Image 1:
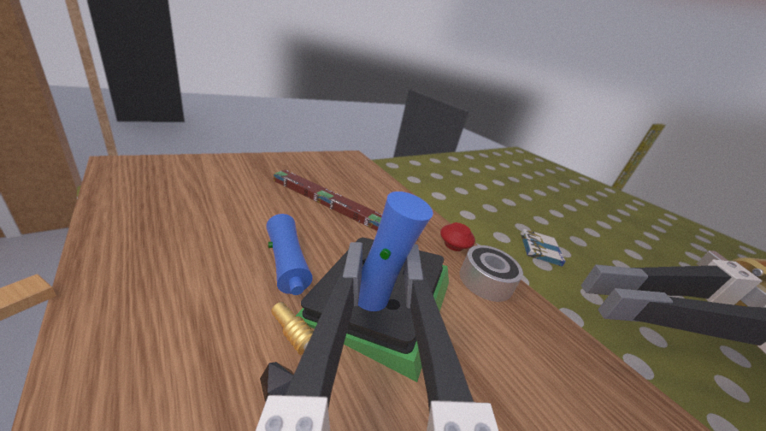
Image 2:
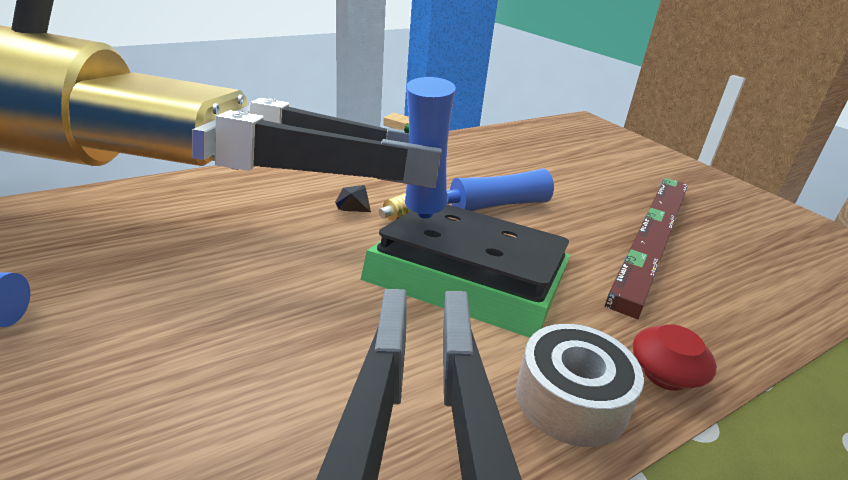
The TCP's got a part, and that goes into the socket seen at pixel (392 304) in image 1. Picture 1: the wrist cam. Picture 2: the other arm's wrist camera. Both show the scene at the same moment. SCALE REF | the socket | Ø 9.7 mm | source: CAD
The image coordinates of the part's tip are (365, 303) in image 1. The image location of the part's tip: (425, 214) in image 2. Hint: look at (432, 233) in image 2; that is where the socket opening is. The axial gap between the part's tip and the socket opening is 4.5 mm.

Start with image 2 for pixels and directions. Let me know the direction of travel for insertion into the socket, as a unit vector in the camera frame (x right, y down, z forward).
[-0.16, 0.92, 0.37]
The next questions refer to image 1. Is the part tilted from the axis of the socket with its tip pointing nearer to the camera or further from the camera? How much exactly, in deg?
7° further
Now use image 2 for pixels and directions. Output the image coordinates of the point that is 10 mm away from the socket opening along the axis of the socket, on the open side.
(435, 216)
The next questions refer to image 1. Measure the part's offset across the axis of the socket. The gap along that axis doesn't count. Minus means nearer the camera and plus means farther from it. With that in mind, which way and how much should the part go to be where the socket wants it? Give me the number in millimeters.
+4.7 mm
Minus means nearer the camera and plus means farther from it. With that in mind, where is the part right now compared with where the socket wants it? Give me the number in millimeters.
-4.7 mm
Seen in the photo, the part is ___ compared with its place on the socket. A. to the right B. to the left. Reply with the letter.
B
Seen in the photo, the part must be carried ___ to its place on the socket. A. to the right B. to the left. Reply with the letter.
A
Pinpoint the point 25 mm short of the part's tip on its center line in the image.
(378, 275)
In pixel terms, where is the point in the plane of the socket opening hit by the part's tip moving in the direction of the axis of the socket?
(365, 309)
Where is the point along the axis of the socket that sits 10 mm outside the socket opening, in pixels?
(393, 292)
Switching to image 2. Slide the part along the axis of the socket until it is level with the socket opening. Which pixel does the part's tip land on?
(424, 221)
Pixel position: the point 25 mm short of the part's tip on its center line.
(426, 176)
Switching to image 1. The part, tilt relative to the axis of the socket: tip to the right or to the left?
Left
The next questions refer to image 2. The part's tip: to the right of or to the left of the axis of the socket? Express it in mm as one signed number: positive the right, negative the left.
-5.5
